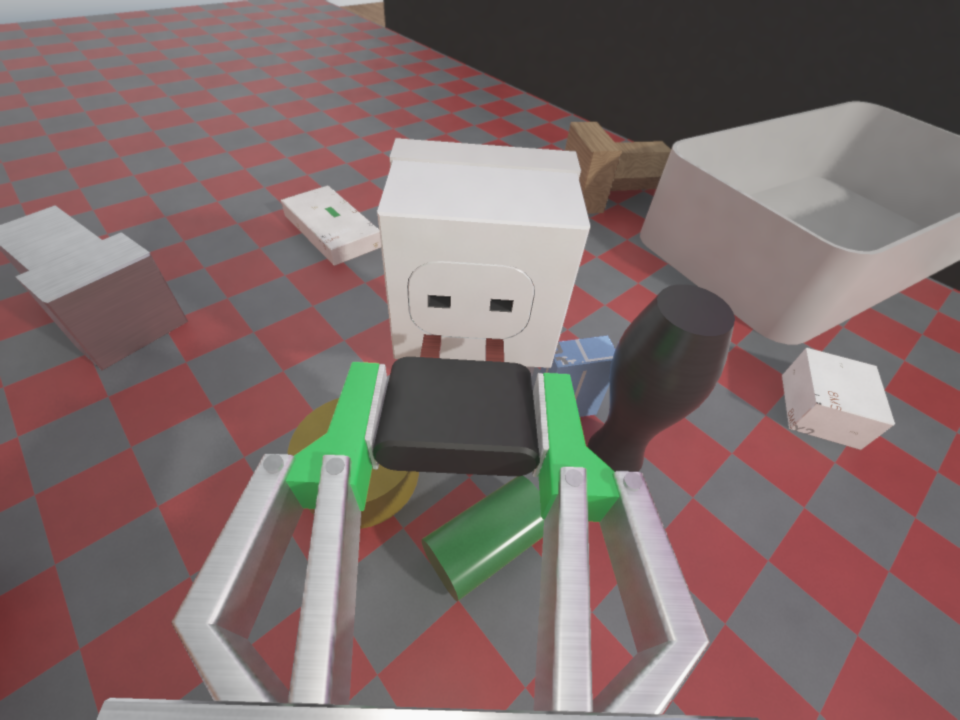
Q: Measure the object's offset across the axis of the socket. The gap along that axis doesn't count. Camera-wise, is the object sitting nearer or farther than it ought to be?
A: farther
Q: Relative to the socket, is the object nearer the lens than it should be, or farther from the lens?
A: Farther
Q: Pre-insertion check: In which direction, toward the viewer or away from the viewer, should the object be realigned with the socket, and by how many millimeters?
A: Toward the viewer, 10.0 mm
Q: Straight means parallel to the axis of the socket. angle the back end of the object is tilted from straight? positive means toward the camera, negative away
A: +7°
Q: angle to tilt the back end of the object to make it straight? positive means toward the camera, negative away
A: -7°
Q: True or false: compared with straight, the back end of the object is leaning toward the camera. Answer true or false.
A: true
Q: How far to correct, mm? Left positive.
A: -1.7 mm
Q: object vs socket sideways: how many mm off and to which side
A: 1.7 mm, left
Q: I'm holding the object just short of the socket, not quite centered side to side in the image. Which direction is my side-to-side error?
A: Leftward.
